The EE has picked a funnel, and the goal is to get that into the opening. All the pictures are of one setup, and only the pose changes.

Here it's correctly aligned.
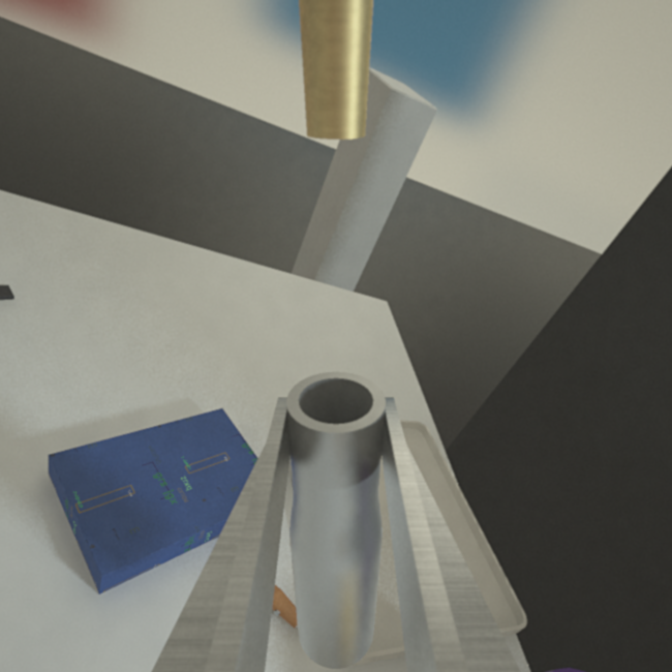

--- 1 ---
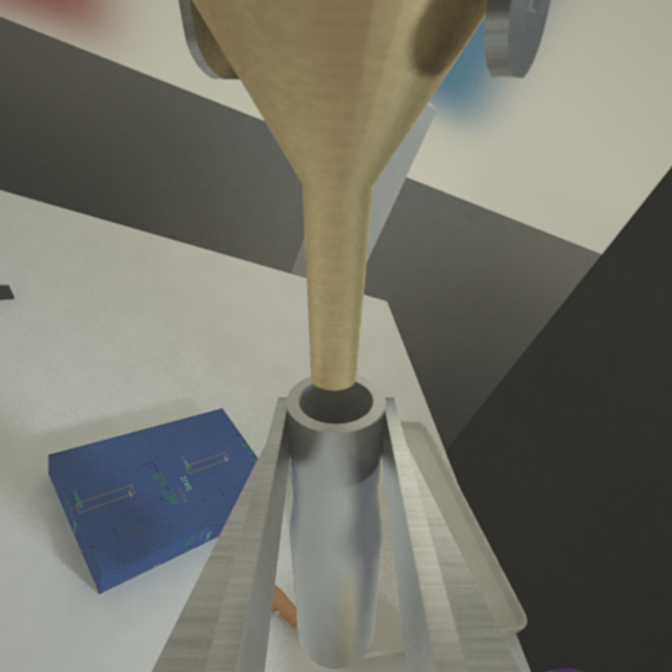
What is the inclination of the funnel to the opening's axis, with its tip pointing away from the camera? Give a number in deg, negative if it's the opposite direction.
-3.7

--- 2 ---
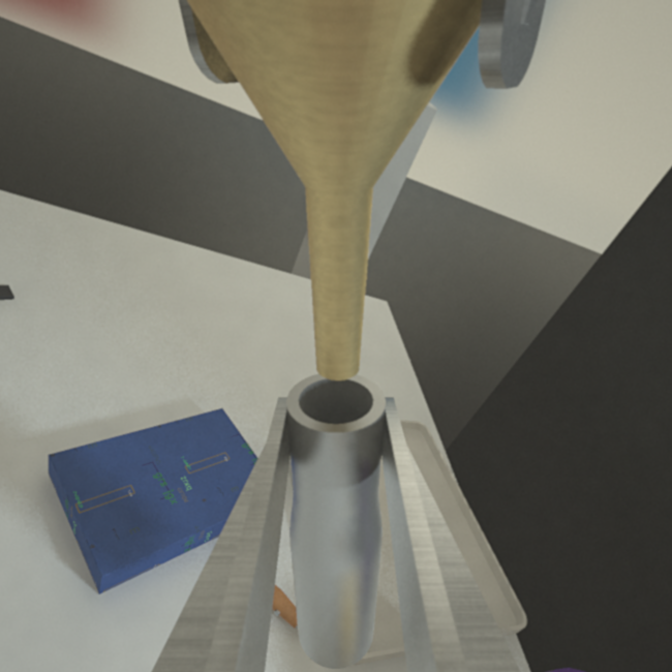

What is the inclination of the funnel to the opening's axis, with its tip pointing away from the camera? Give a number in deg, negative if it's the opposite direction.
-0.2

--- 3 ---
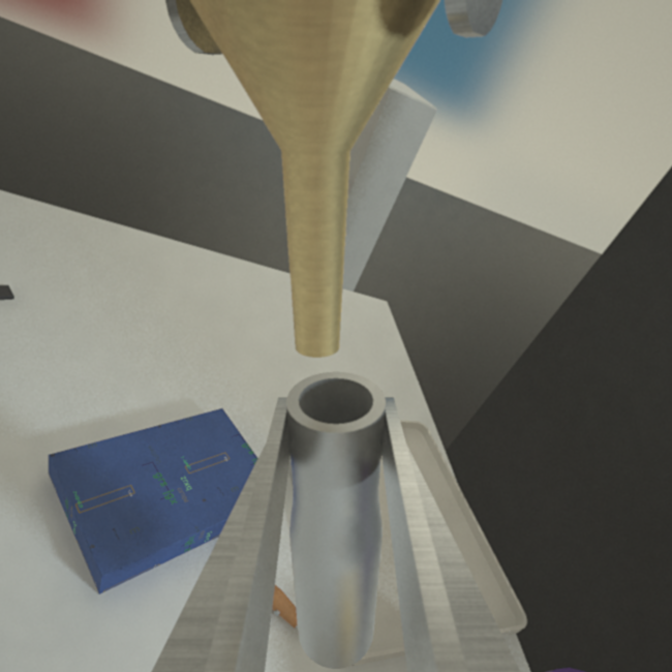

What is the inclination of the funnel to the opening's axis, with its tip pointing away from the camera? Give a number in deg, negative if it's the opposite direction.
-4.4

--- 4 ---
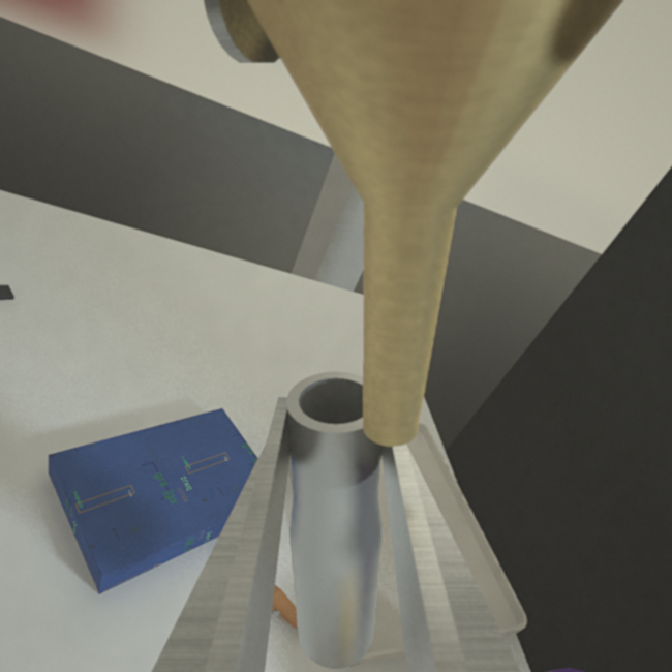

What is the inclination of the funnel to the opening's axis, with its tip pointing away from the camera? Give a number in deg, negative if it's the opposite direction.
0.0

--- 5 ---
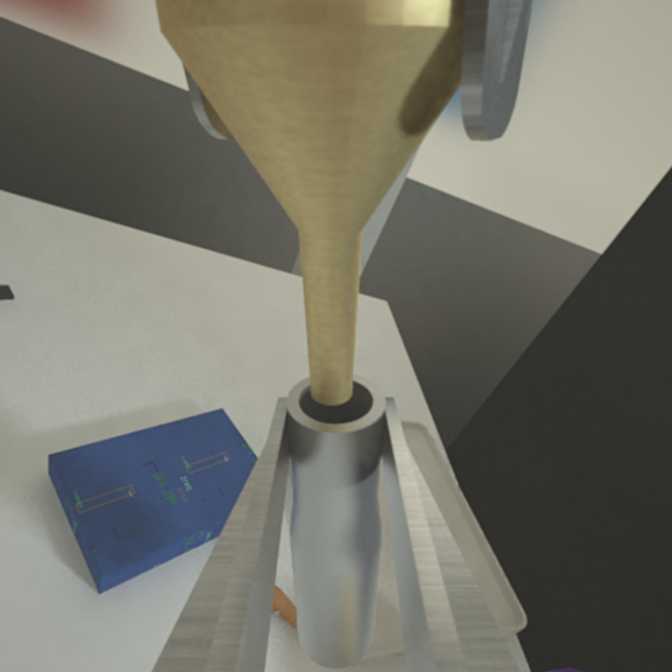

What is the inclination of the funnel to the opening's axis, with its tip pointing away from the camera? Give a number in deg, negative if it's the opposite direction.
0.2
